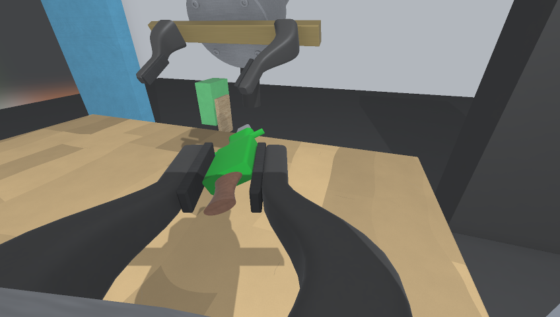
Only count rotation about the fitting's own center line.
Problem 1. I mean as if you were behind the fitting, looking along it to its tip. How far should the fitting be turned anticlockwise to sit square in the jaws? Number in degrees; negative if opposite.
-26
